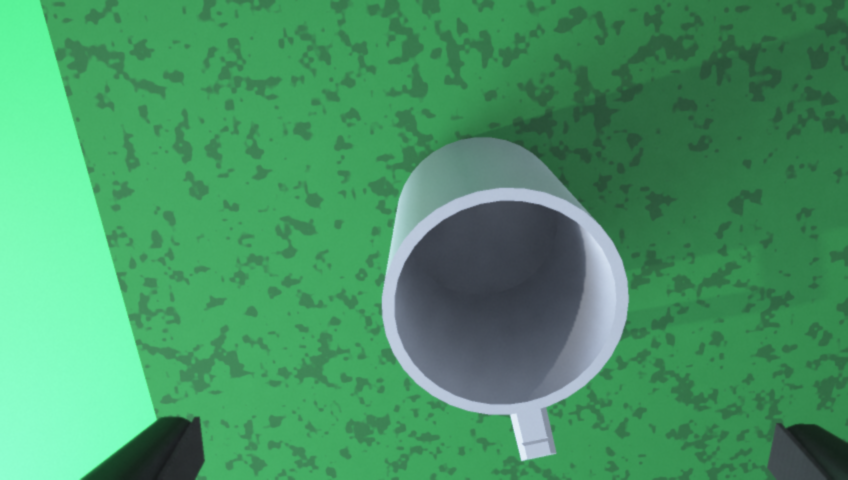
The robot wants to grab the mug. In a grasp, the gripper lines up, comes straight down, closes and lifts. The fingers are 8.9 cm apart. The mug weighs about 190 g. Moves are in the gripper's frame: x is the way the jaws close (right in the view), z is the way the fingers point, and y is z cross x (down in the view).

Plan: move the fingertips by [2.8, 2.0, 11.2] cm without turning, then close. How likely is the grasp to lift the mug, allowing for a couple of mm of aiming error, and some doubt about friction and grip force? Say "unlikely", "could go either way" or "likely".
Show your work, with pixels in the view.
Open fingertips: [405, 288] and [672, 291]
Their height above the table: 6.2 cm
Way in: a finger hits the mug at [399, 331].
Answer: unlikely
